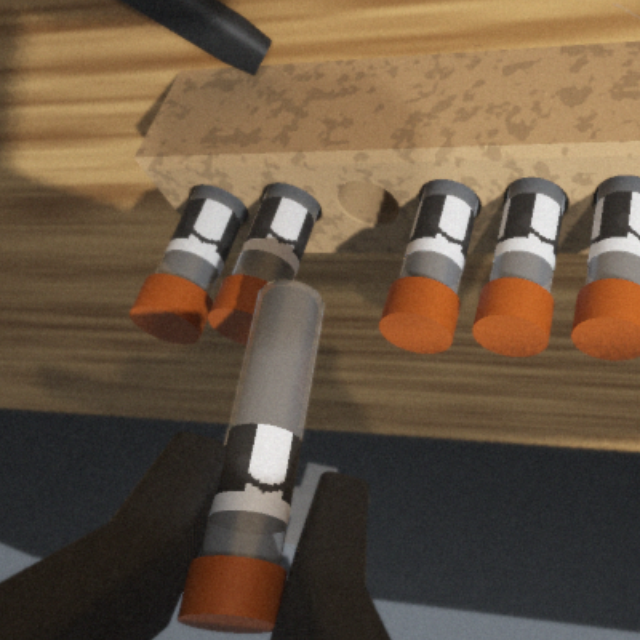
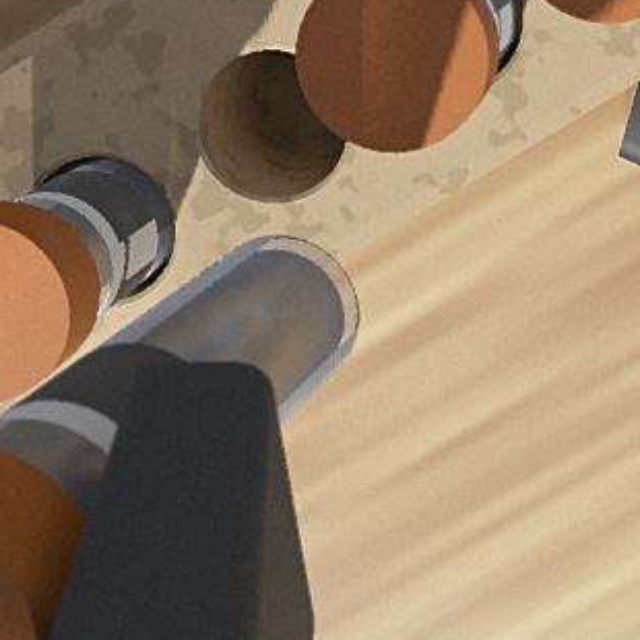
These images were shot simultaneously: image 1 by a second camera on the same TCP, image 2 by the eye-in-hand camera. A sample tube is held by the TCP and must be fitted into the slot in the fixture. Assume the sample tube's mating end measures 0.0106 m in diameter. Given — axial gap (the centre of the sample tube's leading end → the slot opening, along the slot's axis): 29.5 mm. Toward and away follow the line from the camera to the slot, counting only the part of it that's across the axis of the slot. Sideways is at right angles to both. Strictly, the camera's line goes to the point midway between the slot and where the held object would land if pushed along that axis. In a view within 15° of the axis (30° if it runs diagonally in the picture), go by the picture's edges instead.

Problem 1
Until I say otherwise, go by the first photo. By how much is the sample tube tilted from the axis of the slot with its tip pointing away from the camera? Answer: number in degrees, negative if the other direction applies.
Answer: +3
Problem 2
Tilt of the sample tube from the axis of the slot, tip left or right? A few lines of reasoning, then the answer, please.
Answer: Tip at (292, 296)
50 mm back along its center line: (231, 606)
If it were straight, that would be at (182, 602)
The difference has a component of 48.2 px right
At about 7.86 px/mm, that's 48.2 / 7.86 = 6.1 mm
Its rear end leans asin(6.1 / 50) = 7° that way, so its tip points left
Final answer: Left
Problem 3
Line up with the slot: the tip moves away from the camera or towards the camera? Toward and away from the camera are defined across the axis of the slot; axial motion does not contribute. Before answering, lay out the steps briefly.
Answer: The first photo: tip at (292, 296), slot at (368, 204)
The second photo: tip at (287, 307), slot at (272, 124)
Let g be the gap along the axis, d the offset away from the first photo's camera, and s the offset to the right in the first photo
s ≈ -7.2 mm
In the first photo it looks 18.2 mm out along the axis: 0.79 g + 0.62 d + 0.02 s = 18.2
In the second photo it looks 10.6 mm across the axis (down is positive): -0.8 d - 0.59 s = 10.6
Solving: g = 29.5 mm, d = -7.9 mm
Final answer: Away
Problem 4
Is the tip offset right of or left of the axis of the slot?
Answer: Left
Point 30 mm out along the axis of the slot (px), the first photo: (326, 334)
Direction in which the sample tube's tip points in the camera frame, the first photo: [0.02, -0.88, 0.48]
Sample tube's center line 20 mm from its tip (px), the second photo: (176, 402)
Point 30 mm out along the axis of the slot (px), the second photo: (178, 188)
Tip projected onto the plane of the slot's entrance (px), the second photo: (360, 224)
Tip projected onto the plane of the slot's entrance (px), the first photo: (339, 164)
